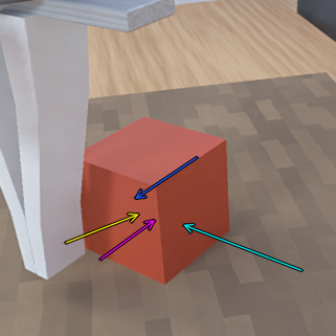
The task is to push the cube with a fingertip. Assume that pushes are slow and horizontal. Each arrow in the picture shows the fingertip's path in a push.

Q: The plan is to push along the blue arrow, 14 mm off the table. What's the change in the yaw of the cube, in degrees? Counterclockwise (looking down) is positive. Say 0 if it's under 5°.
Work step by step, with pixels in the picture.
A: The push goes from (196, 157) to (136, 198).
In the picture, it goes mostly left.
The center of mass is at (153, 195). Projected to the push's height, it's at (155, 211).
The push's line passes above the center of mass.
Pushing left, above the center of mass, turns it counterclockwise.
Answer: 17
